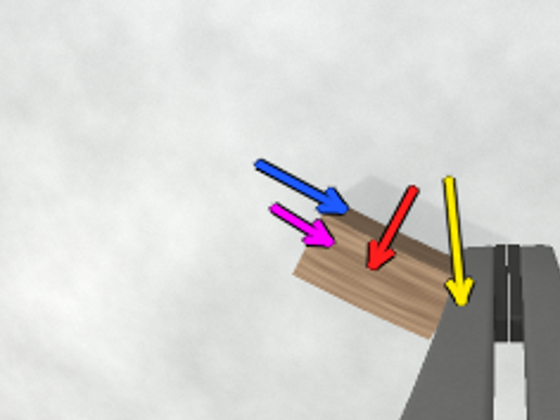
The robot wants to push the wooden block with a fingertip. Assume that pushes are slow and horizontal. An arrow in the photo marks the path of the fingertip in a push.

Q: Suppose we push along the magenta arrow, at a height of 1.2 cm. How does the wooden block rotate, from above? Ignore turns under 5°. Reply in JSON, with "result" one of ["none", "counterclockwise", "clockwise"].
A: {"result": "none"}
